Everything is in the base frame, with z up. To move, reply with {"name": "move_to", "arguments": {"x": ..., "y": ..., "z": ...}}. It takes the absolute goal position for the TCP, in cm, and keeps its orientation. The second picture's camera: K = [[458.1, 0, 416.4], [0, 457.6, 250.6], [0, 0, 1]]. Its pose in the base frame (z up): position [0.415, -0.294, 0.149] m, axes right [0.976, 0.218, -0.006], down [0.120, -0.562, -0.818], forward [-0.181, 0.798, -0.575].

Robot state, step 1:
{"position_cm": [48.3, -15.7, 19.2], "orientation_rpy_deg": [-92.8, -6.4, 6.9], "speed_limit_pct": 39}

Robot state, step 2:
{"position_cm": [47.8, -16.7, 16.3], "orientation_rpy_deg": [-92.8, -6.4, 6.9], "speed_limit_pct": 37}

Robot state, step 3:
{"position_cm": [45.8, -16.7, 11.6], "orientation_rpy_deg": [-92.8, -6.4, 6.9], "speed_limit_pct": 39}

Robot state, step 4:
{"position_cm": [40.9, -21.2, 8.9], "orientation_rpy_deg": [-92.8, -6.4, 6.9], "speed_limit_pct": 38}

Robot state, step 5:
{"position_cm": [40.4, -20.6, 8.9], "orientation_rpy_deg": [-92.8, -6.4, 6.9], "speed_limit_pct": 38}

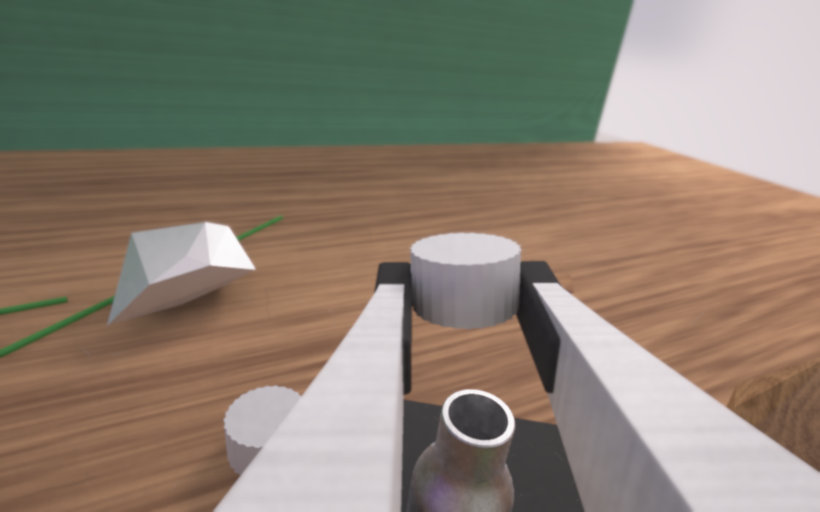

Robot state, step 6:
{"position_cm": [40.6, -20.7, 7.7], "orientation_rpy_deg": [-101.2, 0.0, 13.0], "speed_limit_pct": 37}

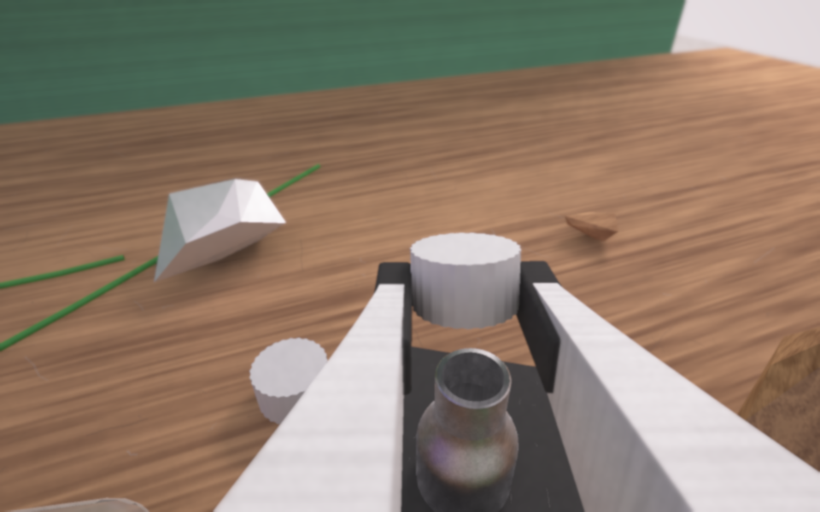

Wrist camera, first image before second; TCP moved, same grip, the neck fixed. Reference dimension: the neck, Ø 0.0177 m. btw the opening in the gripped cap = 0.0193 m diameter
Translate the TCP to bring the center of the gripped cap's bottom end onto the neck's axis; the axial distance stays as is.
{"name": "move_to", "arguments": {"x": 41.0, "y": -21.7, "z": 7.7}}
